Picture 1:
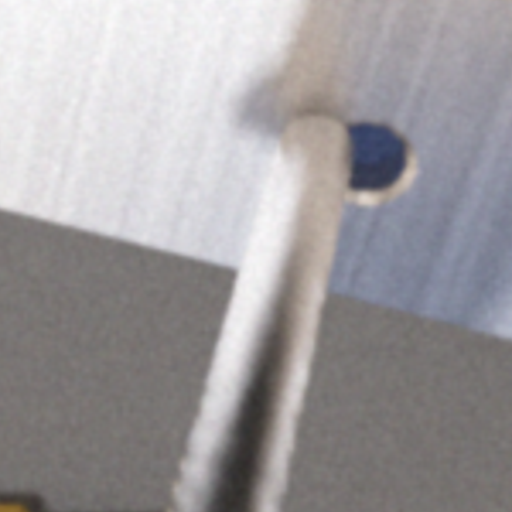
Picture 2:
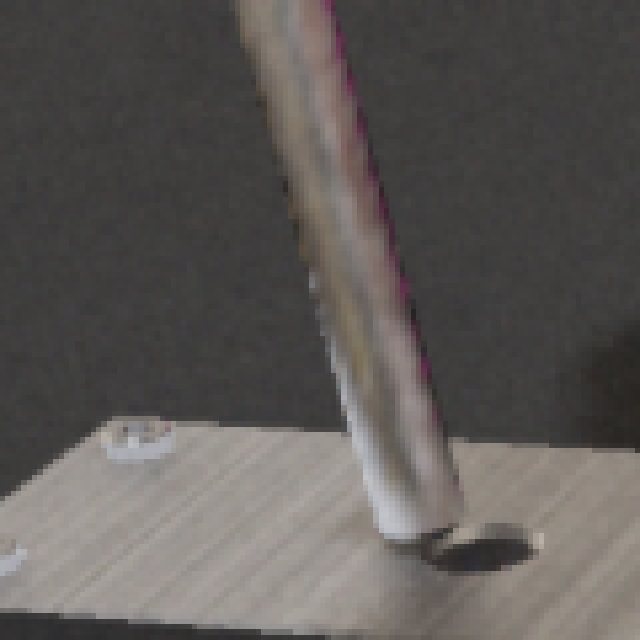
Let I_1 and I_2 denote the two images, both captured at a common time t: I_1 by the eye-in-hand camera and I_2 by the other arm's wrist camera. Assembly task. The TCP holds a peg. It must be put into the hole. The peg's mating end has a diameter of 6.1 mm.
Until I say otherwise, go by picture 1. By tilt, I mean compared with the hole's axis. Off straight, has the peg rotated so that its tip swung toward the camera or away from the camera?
Away from the camera
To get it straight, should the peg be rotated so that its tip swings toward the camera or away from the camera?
Toward the camera
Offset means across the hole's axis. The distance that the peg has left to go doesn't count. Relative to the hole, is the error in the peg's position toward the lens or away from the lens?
Toward the lens
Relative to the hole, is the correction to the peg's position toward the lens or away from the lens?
Away from the lens
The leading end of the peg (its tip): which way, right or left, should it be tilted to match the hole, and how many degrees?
Left, 6°
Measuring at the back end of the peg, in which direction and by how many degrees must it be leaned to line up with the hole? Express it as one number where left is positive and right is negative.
-6°
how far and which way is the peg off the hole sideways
4.0 mm left
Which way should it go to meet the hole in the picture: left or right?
Right
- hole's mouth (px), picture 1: (367, 163)
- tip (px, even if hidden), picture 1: (317, 143)
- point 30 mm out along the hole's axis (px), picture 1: (373, 421)
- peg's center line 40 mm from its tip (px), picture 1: (233, 475)
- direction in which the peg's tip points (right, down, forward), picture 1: [0.19, -0.33, 0.92]
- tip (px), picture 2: (426, 532)
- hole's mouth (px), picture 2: (482, 548)
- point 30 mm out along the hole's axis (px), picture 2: (406, 89)
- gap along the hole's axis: 0.04 cm
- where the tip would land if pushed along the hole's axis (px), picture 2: (427, 538)
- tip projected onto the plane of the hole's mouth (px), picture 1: (318, 141)
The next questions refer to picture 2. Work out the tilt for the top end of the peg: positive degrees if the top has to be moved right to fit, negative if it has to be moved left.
+5°
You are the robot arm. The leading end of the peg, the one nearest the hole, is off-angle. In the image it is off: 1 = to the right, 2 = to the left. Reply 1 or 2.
1
